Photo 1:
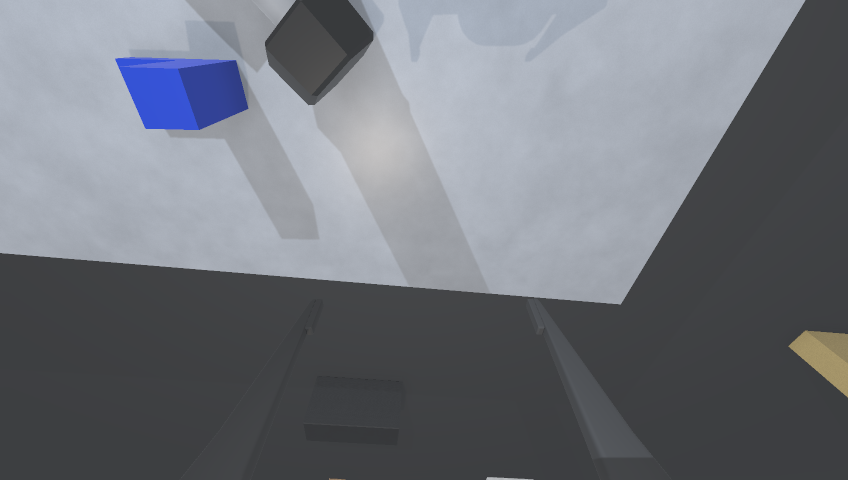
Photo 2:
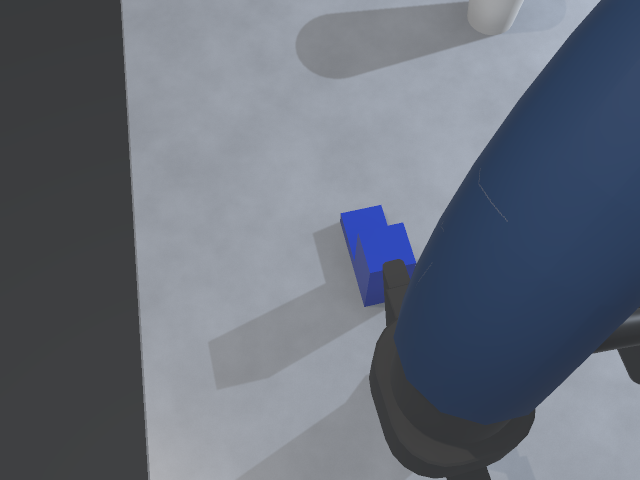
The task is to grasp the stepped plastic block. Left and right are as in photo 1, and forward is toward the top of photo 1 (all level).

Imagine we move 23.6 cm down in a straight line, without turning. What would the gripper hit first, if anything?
The table
